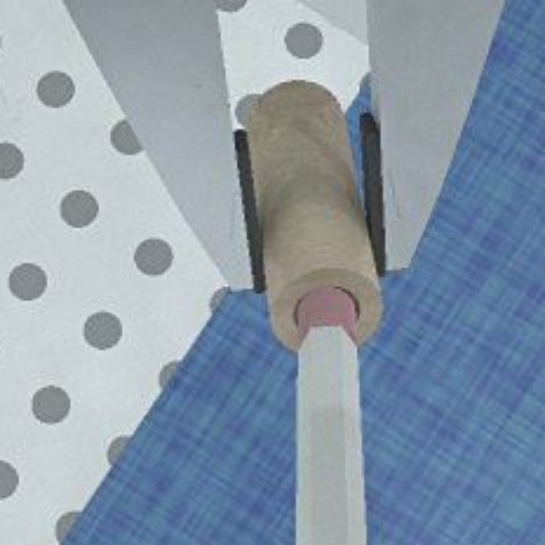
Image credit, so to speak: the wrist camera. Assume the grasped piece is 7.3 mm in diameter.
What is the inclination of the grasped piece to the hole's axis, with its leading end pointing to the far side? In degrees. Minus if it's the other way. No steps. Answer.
11
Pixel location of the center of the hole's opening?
[326, 313]
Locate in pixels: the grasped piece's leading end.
[326, 308]
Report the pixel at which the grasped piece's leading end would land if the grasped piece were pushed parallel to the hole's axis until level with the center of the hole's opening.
[326, 304]
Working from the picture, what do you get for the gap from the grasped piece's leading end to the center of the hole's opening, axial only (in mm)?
1 mm
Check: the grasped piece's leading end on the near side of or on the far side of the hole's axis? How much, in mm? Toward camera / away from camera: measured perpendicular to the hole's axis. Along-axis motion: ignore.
near side, 2 mm
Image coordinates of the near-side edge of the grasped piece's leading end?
[323, 289]
